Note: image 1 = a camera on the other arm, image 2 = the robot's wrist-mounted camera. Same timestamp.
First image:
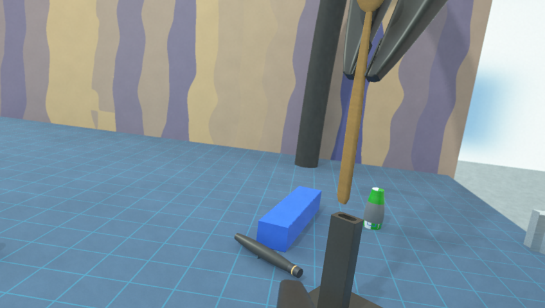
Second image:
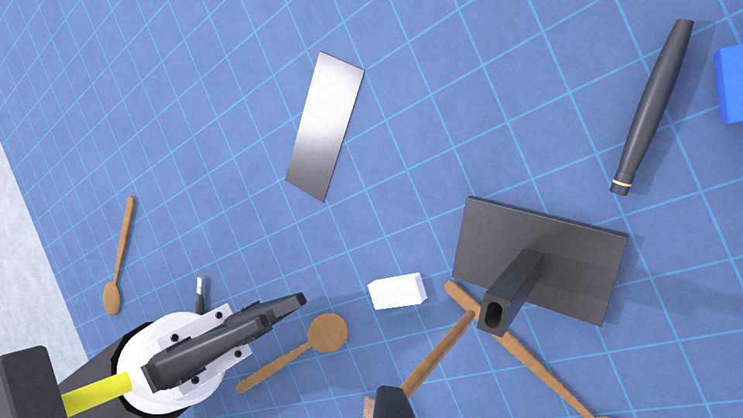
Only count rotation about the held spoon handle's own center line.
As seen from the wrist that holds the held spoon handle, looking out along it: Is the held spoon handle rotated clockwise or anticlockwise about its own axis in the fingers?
Clockwise

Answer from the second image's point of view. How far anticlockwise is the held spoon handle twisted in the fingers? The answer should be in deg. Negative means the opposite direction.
-16

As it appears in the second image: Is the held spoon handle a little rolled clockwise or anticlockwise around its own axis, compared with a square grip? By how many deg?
Clockwise, 16 degrees

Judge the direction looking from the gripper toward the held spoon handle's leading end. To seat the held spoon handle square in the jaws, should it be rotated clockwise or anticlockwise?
Anticlockwise
